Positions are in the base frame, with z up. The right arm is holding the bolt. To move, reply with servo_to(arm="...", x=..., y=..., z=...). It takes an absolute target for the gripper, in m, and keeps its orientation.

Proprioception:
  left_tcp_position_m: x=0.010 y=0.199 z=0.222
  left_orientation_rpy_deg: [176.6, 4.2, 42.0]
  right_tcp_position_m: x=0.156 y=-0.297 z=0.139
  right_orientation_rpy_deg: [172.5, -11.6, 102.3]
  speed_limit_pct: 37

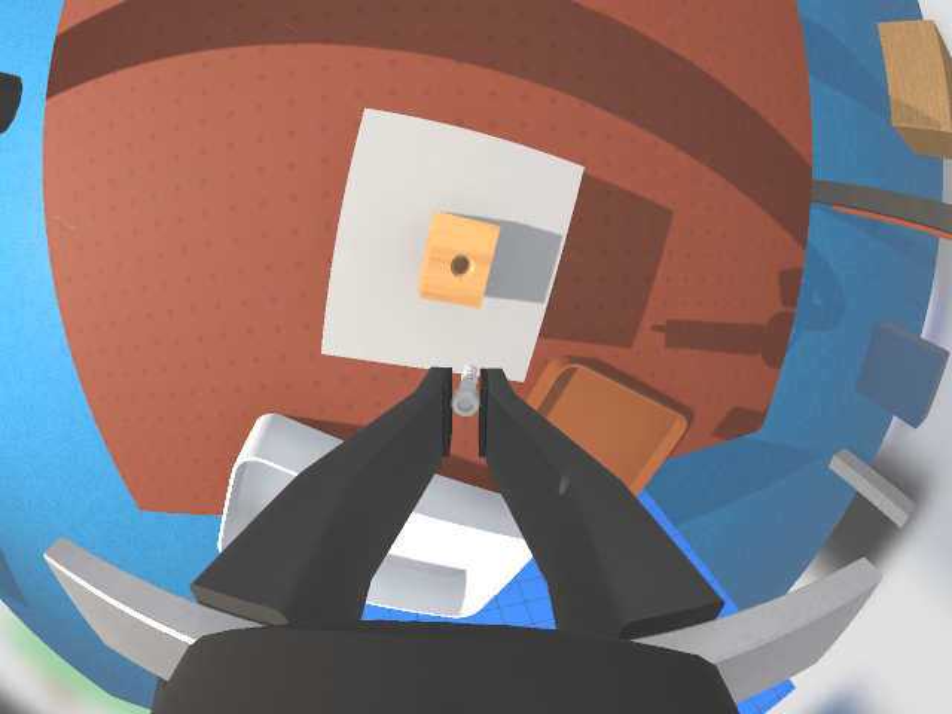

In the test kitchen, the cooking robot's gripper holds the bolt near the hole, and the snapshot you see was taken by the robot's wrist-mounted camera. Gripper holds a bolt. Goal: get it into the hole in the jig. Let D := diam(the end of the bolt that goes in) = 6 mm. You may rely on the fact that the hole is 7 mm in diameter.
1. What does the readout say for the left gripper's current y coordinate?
0.199
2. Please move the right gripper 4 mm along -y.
servo_to(arm="right", x=0.156, y=-0.301, z=0.139)
